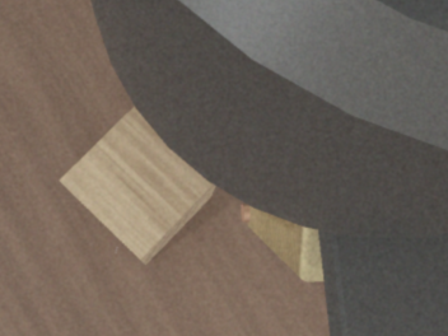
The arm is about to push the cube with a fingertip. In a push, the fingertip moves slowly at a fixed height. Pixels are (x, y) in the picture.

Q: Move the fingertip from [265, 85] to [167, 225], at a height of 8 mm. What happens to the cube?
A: It slides, and turns clockwise by about 45° (seen from above).
